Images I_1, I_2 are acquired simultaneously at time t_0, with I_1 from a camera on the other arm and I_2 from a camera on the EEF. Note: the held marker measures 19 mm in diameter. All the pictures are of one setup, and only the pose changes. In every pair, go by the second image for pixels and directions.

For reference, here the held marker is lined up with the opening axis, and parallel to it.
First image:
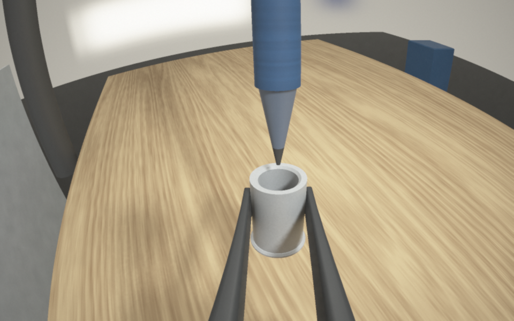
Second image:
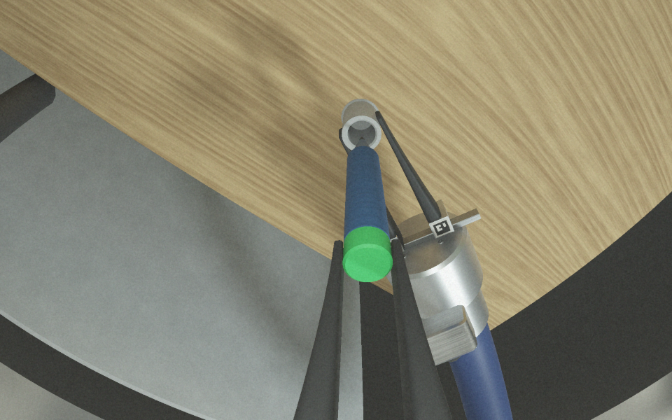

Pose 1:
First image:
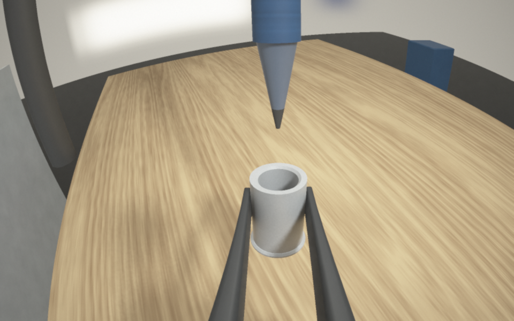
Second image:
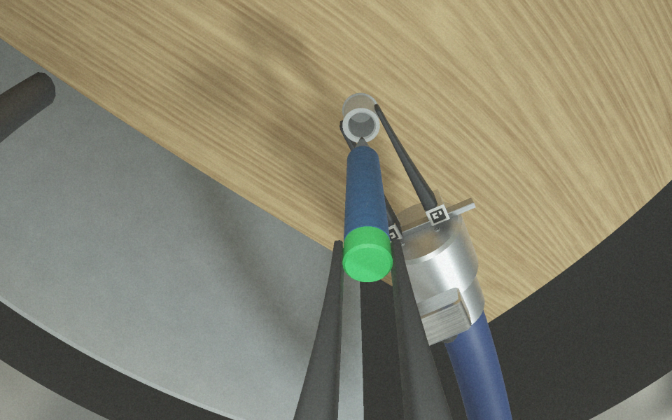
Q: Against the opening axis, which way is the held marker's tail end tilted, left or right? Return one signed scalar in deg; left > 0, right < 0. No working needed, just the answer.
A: 0

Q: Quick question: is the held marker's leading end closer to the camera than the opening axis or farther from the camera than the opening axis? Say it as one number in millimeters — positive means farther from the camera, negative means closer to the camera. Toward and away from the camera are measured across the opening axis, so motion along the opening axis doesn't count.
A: 0

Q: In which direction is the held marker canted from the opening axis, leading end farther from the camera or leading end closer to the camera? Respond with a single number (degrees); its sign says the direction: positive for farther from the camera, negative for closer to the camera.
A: 0

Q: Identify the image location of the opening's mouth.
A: (361,125)

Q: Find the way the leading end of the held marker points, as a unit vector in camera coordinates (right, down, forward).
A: [0.04, -0.53, 0.85]

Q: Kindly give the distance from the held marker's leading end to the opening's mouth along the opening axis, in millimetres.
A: 25
